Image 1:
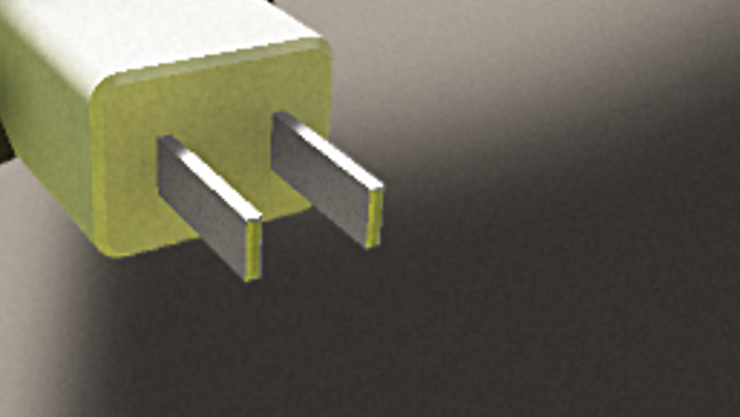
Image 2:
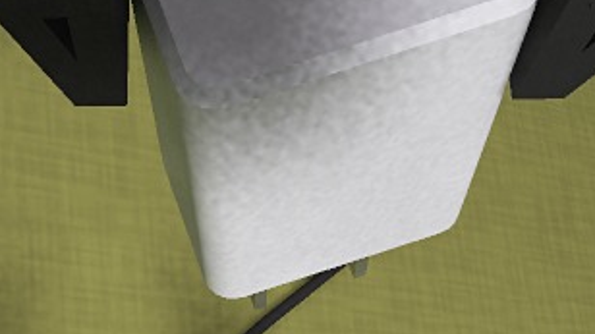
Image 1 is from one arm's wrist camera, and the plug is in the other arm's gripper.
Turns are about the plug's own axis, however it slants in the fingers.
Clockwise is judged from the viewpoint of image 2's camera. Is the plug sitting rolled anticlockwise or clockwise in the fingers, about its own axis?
anticlockwise
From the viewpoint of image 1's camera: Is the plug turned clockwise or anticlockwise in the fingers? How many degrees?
clockwise, 17°
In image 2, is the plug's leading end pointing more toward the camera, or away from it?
away
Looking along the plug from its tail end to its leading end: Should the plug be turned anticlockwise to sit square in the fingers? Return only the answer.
no
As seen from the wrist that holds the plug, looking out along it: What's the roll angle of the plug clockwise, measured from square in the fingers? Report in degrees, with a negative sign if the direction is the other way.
-17
